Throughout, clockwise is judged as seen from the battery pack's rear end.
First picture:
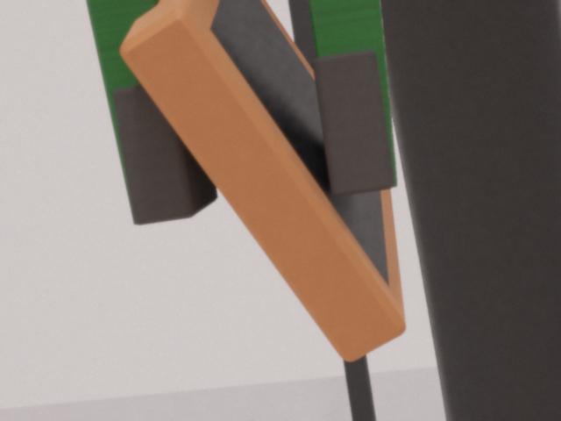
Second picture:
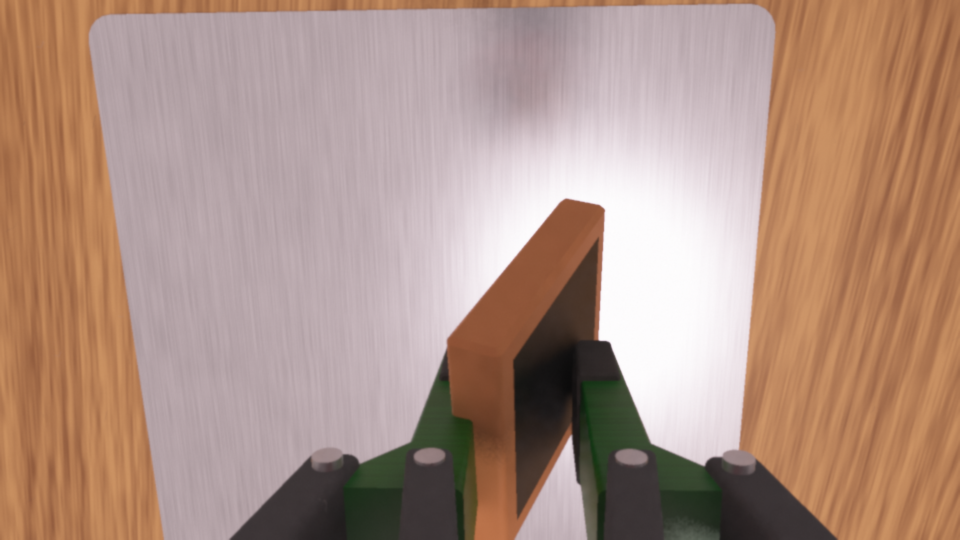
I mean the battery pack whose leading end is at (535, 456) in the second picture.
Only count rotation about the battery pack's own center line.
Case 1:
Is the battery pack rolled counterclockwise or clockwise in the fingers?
Clockwise

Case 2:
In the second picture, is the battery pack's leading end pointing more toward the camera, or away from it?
Away

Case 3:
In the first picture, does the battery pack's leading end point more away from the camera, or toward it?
Toward
